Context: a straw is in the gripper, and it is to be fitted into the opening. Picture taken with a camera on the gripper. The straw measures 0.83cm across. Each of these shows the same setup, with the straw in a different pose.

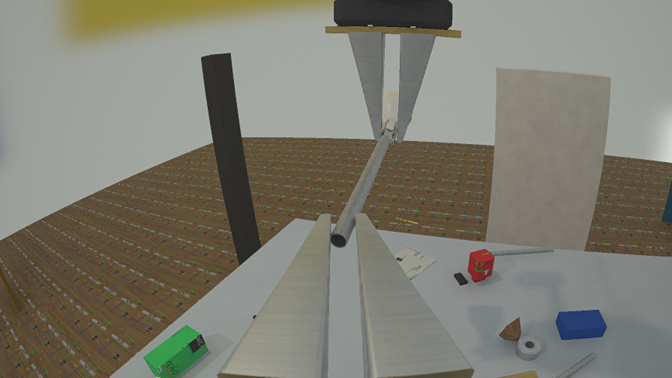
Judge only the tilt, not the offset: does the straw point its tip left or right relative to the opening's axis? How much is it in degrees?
right, 2.8 deg
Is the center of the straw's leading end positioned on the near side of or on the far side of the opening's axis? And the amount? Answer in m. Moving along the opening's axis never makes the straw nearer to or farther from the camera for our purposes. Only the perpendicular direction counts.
near side, 0.0052 m
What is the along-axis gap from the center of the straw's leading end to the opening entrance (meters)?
0.0248 m

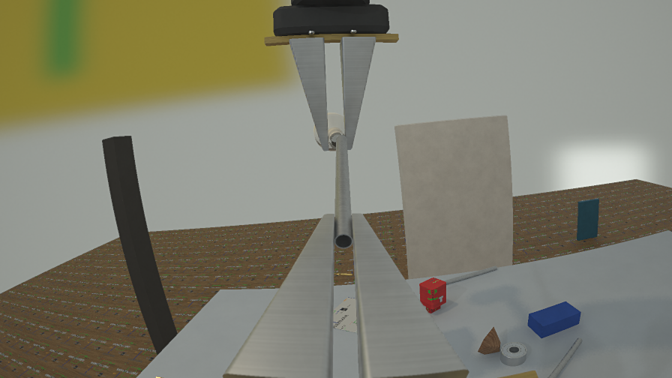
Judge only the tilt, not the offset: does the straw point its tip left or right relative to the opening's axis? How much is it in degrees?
right, 4.5 deg
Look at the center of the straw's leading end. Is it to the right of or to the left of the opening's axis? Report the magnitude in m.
right, 0.0022 m
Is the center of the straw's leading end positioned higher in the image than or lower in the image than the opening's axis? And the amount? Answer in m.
higher, 0.0017 m
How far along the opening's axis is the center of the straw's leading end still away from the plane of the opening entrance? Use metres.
Hard to tell from nearly end-on: about 0.0000 to 0.0280 m. A look from the side would help.

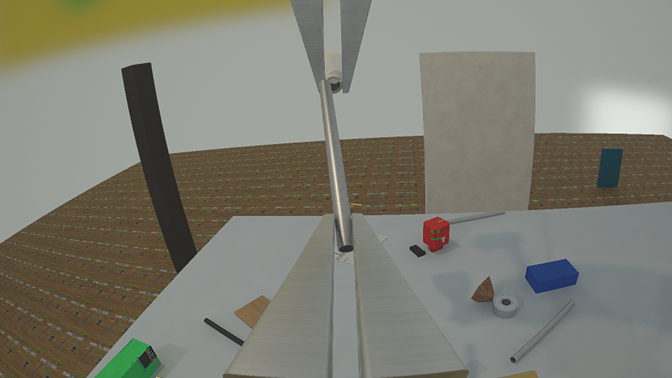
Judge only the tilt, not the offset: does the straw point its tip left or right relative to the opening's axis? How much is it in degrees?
left, 6.2 deg
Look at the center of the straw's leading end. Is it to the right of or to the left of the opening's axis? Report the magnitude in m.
left, 0.0057 m
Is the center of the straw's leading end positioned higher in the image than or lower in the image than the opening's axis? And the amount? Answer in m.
higher, 0.0057 m
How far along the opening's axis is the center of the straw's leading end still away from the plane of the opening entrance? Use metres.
Hard to tell from nearly end-on: about 0.0180 to 0.0460 m. A look from the side would help.
